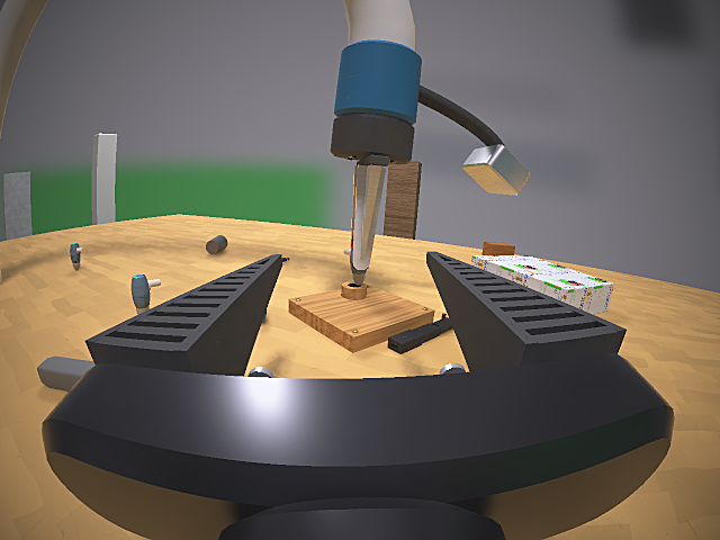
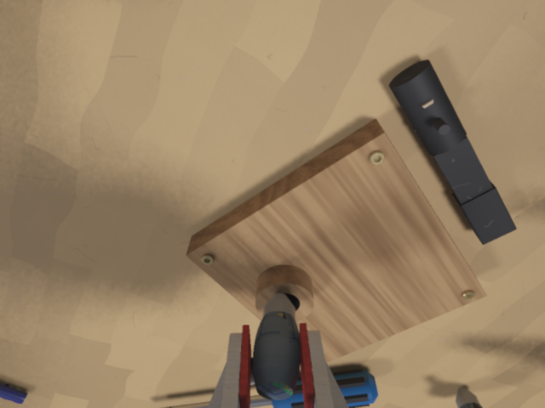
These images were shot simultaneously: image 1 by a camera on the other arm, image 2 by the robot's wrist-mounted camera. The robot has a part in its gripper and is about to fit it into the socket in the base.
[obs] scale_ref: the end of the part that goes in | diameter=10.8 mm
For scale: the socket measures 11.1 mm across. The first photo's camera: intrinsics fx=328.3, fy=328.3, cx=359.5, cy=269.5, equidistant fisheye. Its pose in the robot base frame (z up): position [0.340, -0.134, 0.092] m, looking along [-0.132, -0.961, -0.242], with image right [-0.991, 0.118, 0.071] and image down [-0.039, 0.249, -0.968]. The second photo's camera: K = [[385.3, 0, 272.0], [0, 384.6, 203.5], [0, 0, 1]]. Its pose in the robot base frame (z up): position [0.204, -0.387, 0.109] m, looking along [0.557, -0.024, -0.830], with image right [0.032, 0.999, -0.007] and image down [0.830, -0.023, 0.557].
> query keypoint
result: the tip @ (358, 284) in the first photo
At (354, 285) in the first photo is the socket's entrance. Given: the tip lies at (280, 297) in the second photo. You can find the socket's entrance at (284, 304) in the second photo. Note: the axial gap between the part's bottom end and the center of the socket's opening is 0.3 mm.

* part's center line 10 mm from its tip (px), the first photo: (358, 272)
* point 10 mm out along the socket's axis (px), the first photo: (355, 273)
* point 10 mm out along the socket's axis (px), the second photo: (285, 327)
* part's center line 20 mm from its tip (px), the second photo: (277, 349)
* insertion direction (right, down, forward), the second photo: [0.01, -0.56, 0.83]
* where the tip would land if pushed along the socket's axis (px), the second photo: (280, 296)
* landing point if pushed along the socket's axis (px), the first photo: (358, 284)
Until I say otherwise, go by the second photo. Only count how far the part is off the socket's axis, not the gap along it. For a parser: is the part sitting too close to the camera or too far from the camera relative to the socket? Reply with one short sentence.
It is too close to the camera.
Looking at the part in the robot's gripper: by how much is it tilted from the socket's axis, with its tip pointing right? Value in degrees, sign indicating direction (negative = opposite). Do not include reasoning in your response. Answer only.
+3
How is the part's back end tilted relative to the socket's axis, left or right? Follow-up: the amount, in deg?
3 deg left
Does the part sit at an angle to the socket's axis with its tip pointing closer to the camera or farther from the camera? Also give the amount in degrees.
4 deg closer
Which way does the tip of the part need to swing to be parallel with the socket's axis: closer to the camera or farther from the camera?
farther
